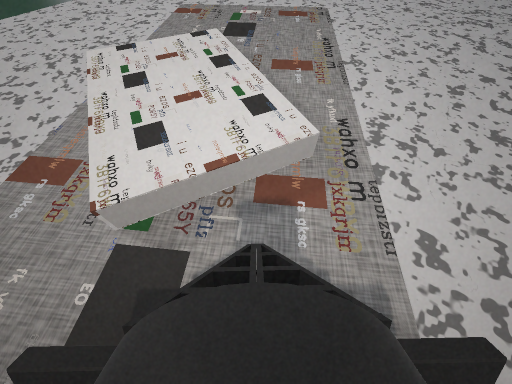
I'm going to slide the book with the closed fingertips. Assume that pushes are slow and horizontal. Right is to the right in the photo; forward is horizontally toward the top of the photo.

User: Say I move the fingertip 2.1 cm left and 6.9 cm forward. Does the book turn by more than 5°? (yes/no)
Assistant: no

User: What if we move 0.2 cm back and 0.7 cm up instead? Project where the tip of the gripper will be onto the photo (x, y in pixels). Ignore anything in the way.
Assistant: (256, 252)
